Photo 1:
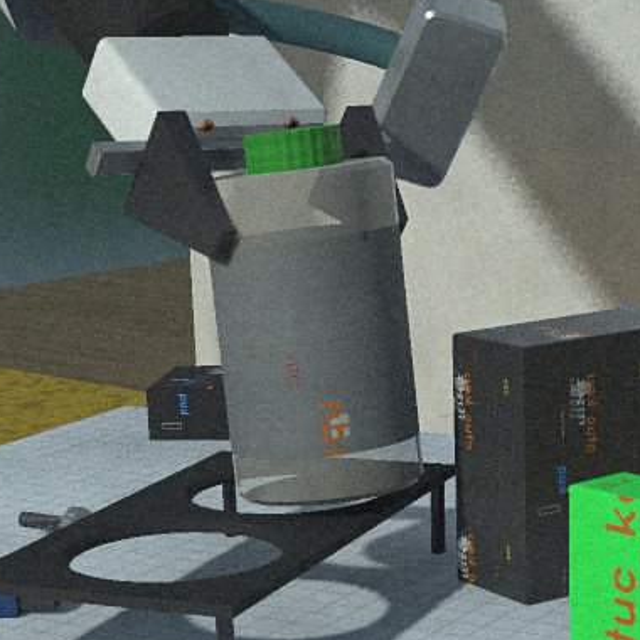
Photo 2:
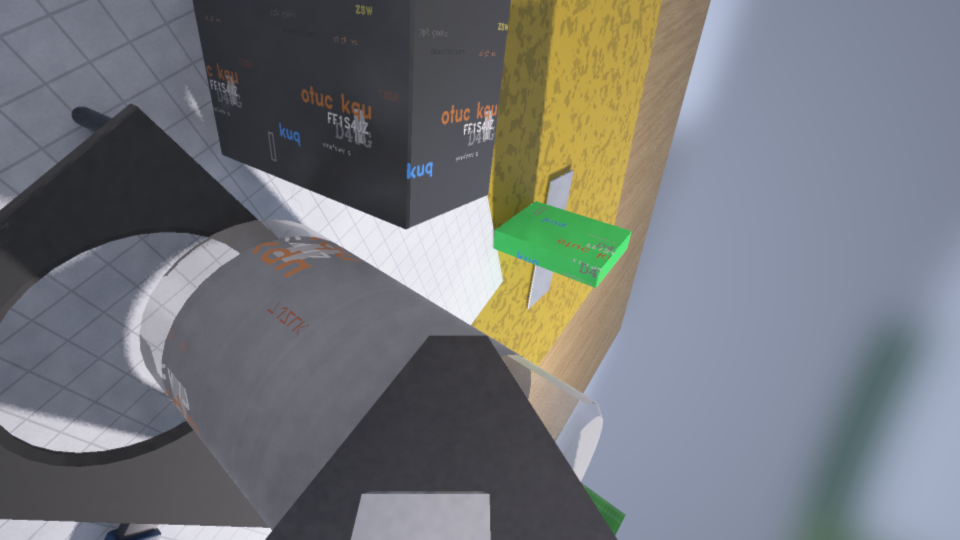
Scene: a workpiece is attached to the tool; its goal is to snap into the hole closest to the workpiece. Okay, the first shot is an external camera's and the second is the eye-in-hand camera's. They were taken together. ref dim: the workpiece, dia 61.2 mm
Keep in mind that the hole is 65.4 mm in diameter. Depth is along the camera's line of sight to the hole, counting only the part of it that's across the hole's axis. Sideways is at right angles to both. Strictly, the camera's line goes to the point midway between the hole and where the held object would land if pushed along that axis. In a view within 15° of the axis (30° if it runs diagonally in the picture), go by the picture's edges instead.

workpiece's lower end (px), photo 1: (330, 486)
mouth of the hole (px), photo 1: (287, 487)
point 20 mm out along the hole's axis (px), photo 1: (284, 429)
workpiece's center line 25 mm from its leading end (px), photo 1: (322, 411)
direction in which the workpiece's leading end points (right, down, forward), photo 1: [0.13, 0.97, 0.20]
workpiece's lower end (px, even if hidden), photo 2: (255, 309)
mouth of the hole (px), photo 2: (160, 347)
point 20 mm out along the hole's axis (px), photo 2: (199, 380)
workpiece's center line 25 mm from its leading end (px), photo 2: (301, 349)
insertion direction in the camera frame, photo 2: [-0.83, -0.35, 0.44]
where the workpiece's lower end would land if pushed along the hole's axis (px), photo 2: (246, 304)
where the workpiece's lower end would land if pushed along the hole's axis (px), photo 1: (330, 500)

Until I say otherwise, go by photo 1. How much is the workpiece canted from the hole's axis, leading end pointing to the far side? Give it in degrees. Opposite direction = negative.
-3.0

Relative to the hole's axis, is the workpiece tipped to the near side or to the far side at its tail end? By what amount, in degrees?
3.0 degrees to the far side

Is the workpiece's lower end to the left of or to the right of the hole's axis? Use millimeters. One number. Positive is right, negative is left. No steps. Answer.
14.3

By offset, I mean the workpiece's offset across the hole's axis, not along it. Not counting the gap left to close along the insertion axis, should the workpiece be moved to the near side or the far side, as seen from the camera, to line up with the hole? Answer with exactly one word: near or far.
far

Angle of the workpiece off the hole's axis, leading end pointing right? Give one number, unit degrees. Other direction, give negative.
4.0

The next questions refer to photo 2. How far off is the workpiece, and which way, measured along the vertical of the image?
22.8 mm toward the top

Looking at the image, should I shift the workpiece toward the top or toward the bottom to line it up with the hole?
Shift it toward the bottom of the image.
